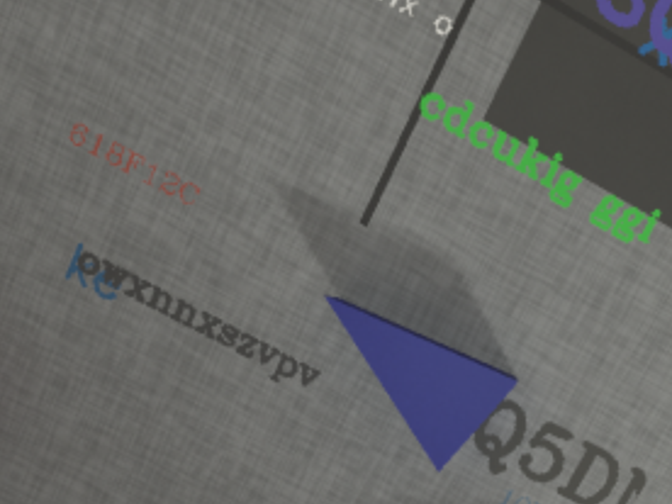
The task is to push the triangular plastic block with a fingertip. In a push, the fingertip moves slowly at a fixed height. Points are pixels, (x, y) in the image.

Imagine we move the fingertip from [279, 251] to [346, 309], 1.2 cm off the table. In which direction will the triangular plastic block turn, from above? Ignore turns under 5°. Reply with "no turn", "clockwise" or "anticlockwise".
no turn
